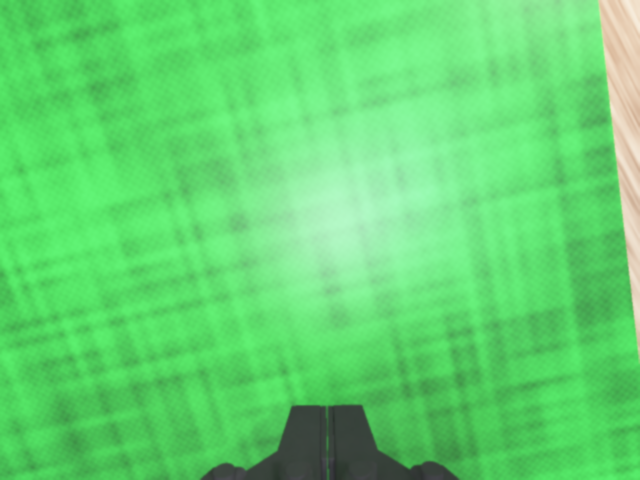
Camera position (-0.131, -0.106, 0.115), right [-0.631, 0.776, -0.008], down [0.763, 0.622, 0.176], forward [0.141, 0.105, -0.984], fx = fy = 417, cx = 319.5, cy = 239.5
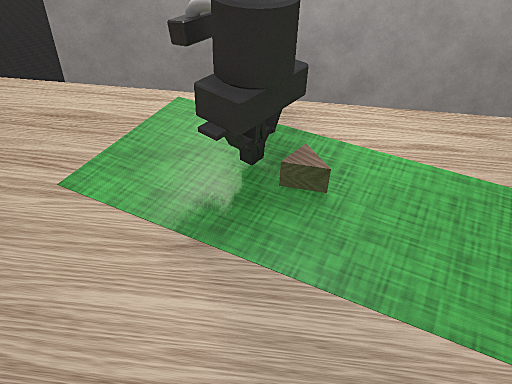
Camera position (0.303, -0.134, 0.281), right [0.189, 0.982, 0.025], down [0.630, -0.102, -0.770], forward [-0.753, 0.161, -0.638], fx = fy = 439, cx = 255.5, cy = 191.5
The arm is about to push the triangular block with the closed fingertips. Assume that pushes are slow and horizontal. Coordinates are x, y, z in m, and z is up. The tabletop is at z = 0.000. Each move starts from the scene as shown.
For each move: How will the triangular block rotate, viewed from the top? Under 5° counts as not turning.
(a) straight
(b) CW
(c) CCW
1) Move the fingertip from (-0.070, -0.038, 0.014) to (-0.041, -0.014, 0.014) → a
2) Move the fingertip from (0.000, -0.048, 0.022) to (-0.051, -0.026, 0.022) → b
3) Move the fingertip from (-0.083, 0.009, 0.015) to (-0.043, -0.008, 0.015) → c
